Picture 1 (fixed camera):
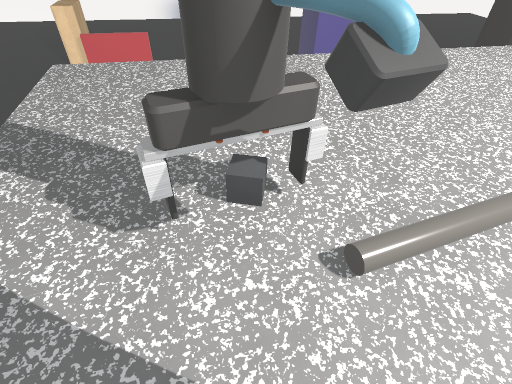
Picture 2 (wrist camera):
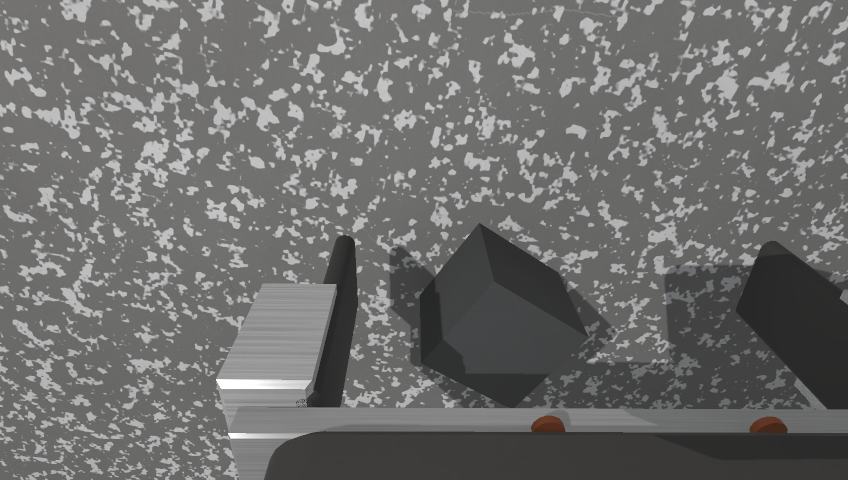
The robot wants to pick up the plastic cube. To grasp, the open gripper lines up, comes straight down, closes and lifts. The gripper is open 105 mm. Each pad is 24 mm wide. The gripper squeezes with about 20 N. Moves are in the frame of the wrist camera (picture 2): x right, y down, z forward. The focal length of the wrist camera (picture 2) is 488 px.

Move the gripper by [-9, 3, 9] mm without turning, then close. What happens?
It's held firmly, and lifts cleanly.

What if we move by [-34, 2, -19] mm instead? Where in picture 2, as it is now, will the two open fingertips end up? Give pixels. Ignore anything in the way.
[196, 288] and [654, 292]

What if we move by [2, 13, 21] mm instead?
[373, 310] and [708, 314]

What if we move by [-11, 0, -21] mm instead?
[293, 278] and [756, 283]

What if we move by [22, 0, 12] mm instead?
[438, 269] and [792, 273]

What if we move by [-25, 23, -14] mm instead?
[244, 373] and [679, 375]

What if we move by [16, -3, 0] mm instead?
[418, 259] and [805, 264]
